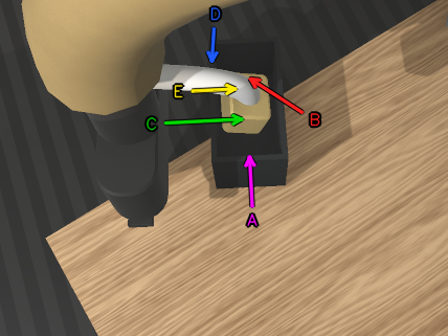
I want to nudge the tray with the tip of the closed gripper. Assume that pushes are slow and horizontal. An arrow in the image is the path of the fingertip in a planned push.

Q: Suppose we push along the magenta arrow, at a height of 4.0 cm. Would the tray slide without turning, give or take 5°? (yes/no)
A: yes

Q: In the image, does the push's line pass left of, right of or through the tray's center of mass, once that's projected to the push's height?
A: Through it

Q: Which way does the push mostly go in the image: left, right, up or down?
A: up

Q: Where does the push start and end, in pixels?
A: From (252, 206) to (249, 157)
